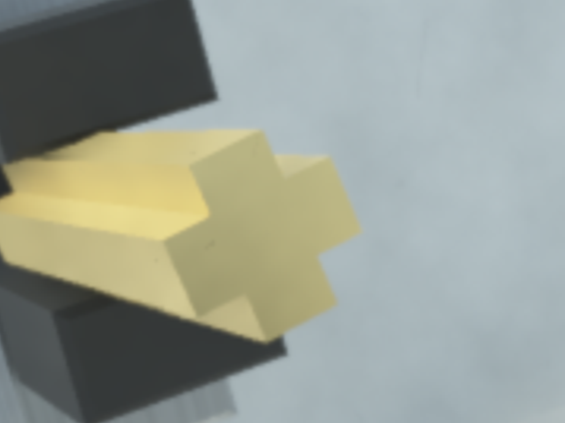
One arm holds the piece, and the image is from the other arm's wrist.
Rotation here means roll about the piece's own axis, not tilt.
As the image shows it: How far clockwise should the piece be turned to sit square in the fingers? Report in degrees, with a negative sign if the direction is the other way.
8.1

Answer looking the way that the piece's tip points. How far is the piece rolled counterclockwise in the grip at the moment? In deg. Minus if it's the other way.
-8.1
